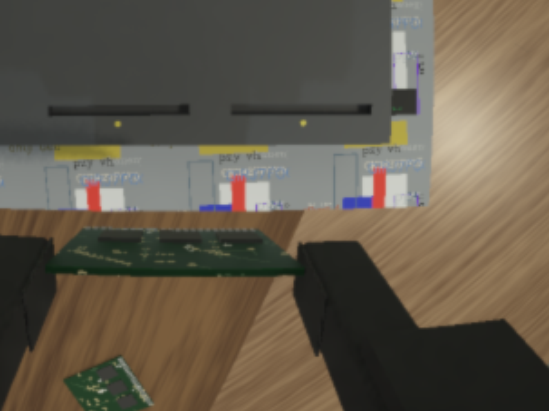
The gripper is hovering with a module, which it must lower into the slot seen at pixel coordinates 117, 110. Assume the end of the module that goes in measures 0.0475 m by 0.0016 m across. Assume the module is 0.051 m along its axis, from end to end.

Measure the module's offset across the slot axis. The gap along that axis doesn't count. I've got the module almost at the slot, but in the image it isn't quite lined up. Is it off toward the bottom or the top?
bottom

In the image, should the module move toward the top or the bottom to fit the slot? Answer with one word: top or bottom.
top

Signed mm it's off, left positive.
-20.9 mm

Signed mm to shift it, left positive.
20.9 mm

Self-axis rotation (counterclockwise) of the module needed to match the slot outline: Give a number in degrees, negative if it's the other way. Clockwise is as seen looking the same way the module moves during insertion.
1.4

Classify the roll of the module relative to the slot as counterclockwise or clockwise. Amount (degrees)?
clockwise, 1.4 degrees

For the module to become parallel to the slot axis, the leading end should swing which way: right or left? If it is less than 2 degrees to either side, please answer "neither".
right

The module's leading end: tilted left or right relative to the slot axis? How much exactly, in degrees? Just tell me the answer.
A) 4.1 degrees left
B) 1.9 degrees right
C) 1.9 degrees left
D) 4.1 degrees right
A

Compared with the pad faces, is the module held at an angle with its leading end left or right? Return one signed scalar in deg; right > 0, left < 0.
-1.5

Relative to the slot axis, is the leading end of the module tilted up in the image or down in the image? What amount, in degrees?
down, 7.8 degrees
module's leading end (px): (171, 231)
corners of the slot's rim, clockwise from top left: (47, 106), (189, 104), (189, 115), (48, 116)
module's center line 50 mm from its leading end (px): (175, 271)
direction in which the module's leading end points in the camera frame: [-0.04, 0.03, 1.00]

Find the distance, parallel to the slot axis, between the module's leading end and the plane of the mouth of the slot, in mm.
Hard to tell from nearly end-on: about 27 to 48 mm. A side view would settle it.
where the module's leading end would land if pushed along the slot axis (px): (178, 196)
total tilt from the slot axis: 8.8 degrees
